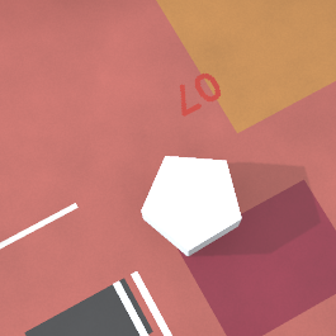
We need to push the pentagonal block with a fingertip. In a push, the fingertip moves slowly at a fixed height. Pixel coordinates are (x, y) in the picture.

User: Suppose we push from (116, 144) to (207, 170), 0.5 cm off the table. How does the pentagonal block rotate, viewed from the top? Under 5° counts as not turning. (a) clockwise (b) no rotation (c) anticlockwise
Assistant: a
